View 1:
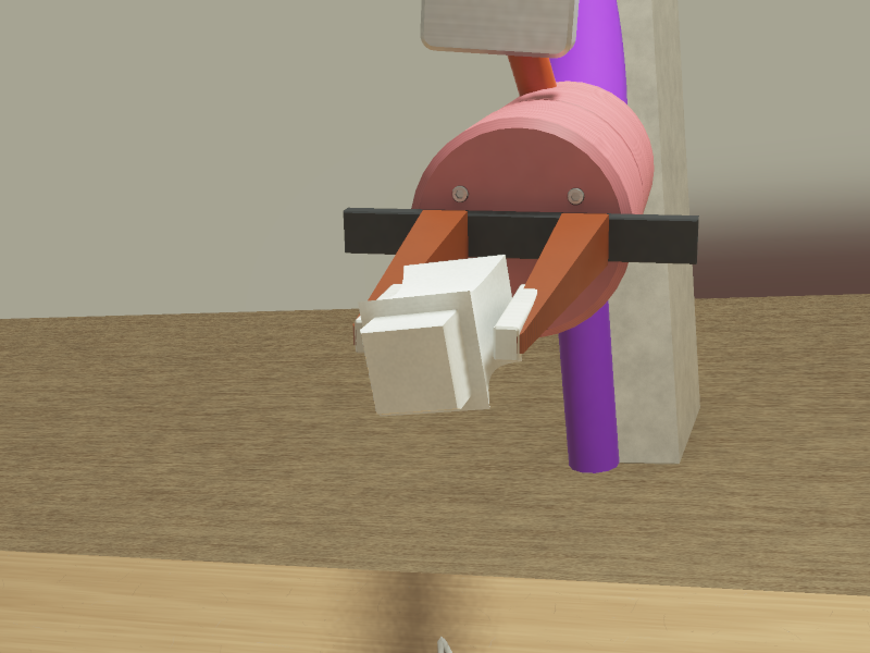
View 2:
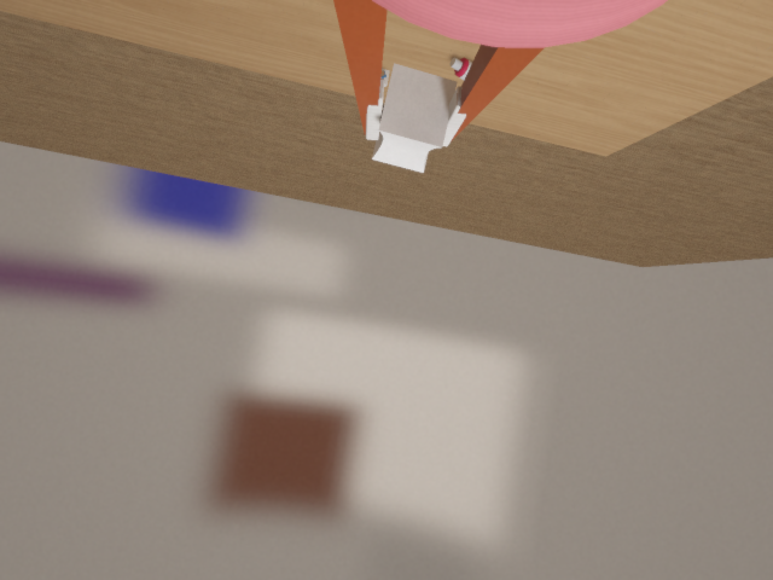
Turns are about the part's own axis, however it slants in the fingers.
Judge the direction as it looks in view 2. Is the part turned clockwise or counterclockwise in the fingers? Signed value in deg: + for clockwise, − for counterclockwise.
9
